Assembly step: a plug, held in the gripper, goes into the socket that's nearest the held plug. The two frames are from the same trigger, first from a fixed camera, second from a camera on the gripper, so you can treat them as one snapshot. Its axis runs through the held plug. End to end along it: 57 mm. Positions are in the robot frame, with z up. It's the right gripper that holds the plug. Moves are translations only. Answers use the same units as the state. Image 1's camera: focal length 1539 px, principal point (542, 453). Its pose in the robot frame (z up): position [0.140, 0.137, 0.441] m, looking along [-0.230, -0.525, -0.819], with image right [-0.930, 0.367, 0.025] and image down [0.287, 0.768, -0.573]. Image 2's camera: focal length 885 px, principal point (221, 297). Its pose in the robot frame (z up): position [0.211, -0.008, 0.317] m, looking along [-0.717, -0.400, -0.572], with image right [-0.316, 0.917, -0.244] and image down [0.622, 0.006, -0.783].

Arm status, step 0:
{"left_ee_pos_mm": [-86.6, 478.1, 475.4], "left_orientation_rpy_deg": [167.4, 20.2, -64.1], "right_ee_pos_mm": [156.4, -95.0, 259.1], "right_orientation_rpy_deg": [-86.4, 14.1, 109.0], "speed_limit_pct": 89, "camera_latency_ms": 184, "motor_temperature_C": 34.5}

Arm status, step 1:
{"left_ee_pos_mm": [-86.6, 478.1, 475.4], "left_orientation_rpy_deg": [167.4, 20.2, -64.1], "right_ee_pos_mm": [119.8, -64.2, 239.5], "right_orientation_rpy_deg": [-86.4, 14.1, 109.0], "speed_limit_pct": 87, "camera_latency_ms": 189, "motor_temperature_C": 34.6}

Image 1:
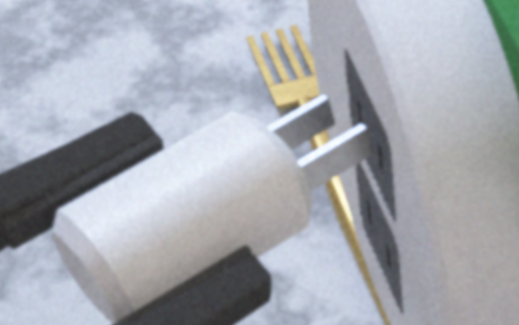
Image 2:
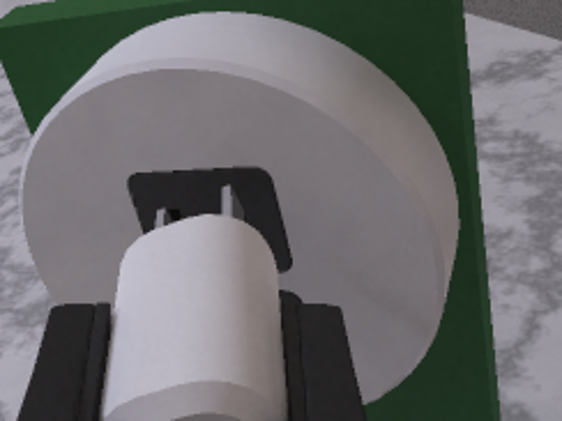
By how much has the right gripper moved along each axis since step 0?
[-36.6, 30.8, -19.6]
